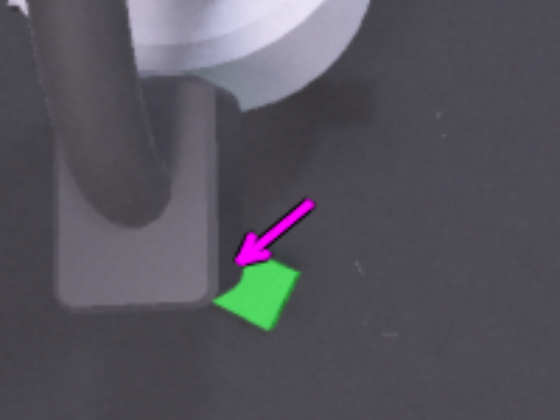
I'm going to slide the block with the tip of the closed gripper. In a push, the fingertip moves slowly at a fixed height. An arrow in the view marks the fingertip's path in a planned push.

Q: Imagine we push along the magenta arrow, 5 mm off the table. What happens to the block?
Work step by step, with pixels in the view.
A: The push goes from [309, 204] to [241, 259].
In the view, it goes mostly left.
The center of mass is at [256, 287].
The push's line passes above the center of mass.
Pushing left, above the center of mass, turns it counterclockwise.
Answer: It slides, and turns counterclockwise by about 30° (seen from above).
